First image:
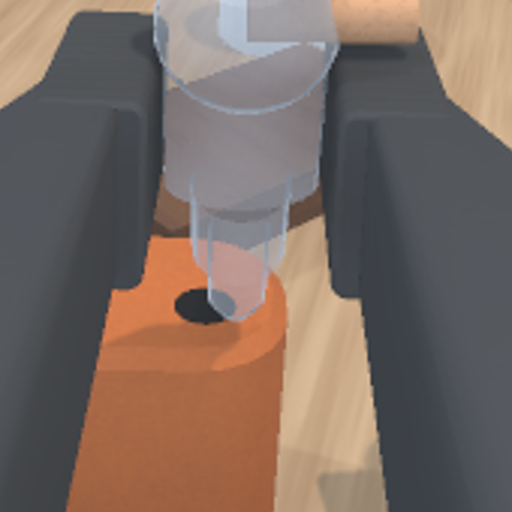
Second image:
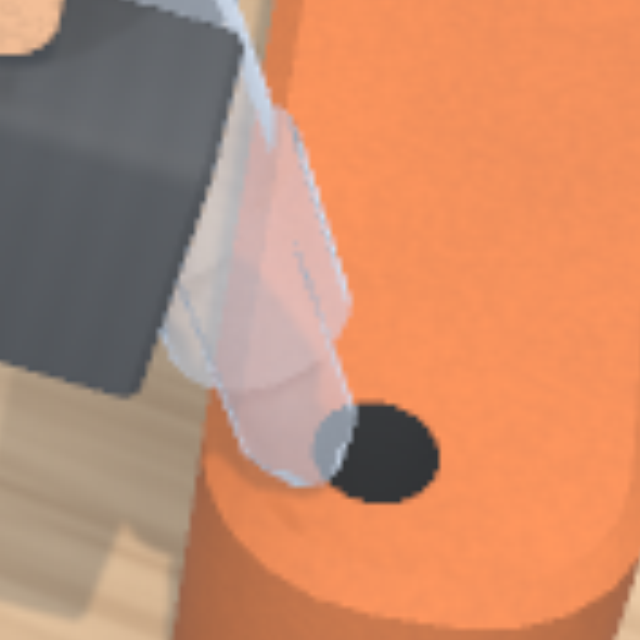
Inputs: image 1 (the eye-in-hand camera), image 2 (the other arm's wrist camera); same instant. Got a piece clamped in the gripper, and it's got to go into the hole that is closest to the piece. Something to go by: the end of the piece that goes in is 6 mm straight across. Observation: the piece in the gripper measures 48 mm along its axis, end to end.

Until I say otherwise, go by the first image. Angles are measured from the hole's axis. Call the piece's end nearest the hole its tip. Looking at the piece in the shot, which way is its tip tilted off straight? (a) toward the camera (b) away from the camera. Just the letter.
b
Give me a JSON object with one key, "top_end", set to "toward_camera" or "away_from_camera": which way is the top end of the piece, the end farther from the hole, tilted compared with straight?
{"top_end": "toward_camera"}
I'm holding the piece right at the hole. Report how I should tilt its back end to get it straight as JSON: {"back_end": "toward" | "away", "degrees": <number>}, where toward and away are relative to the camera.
{"back_end": "away", "degrees": 21}
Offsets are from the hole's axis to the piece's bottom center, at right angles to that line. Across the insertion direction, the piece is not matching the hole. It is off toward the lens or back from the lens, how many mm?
Toward the lens, 3 mm.
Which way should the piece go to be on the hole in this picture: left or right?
left
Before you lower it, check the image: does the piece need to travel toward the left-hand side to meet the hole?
Yes
